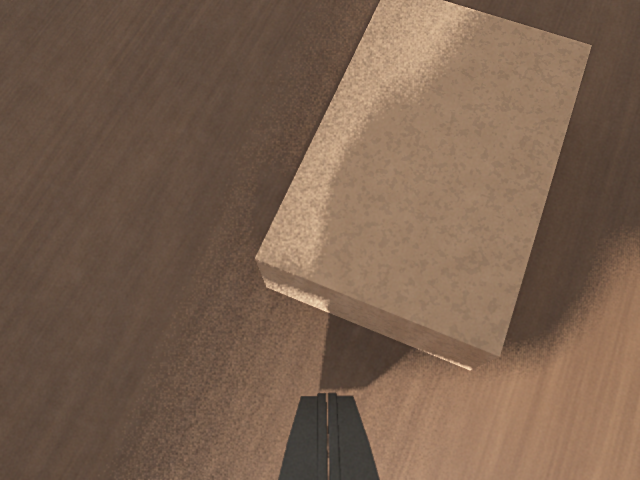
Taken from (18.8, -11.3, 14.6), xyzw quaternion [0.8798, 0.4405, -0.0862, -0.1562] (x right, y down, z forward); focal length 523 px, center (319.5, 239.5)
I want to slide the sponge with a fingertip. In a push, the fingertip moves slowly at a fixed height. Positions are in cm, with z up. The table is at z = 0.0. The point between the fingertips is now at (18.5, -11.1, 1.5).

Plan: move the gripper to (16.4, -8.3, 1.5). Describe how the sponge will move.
It slides along with almost no turn.

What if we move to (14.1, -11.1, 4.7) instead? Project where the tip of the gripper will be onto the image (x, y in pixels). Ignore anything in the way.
(198, 231)

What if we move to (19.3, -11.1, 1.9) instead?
(349, 447)
